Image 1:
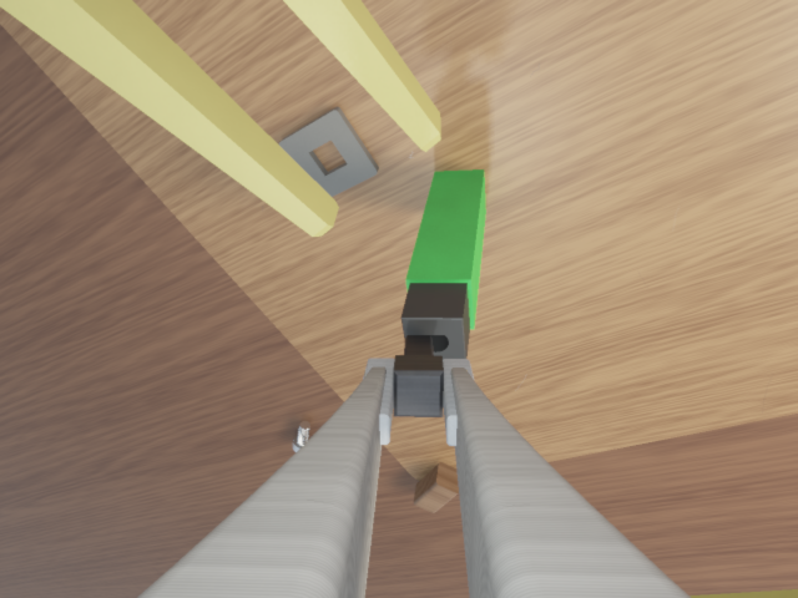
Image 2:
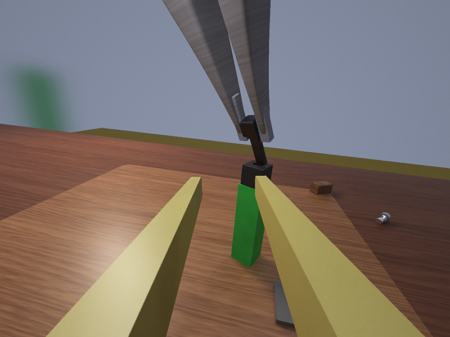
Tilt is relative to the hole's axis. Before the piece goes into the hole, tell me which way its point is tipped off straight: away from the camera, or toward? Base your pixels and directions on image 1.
Away
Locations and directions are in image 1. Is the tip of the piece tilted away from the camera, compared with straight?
Yes
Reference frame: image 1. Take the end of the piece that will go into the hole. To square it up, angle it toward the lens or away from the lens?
Toward the lens
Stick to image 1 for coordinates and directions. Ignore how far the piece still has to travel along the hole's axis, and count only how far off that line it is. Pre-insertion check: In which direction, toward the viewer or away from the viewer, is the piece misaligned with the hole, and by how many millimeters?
Toward the viewer, 1 mm
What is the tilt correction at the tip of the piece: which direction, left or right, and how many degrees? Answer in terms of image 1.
Right, 4°
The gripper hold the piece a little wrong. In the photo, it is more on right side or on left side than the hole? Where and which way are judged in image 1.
Left side
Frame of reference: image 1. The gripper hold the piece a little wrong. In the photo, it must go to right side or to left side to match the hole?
Right side
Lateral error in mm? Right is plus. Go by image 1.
-5 mm
